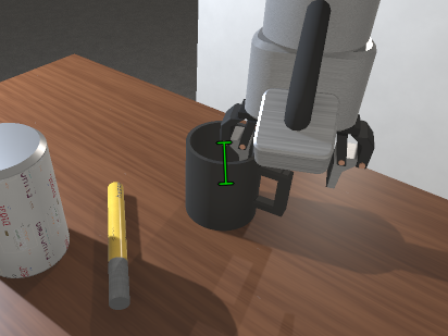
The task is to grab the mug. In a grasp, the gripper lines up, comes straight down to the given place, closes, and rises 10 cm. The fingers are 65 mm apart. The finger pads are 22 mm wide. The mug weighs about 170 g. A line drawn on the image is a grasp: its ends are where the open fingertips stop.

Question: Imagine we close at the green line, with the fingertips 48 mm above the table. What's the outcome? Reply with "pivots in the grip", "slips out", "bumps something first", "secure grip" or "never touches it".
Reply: bumps something first
